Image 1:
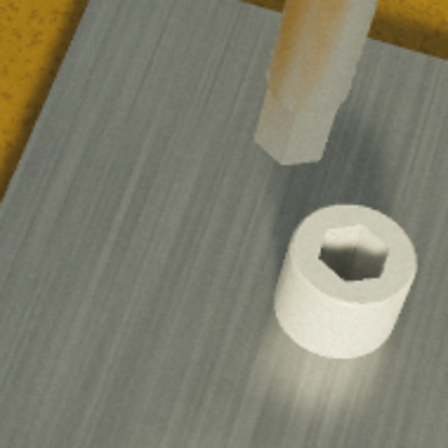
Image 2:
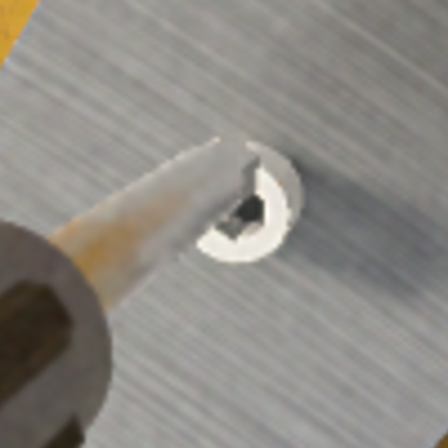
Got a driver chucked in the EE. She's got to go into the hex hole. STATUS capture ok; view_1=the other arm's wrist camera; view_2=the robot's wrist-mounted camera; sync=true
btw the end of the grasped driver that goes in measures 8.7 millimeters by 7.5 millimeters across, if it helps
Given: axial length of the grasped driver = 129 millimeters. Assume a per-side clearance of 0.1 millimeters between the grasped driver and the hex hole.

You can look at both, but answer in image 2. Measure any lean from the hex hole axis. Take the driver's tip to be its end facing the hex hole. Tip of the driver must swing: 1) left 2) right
1
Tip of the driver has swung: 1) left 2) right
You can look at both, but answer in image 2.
2
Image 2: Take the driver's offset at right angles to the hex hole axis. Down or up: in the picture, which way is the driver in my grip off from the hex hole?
up
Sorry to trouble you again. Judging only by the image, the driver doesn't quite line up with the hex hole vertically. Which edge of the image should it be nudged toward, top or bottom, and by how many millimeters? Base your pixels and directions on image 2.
Bottom, 11.0 mm
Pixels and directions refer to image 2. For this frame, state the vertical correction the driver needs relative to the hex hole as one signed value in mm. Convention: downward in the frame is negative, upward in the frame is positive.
-11.0 mm
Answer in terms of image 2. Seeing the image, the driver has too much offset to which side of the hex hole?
The right
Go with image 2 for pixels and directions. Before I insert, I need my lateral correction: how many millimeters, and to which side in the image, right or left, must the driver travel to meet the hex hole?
2.6 mm, left
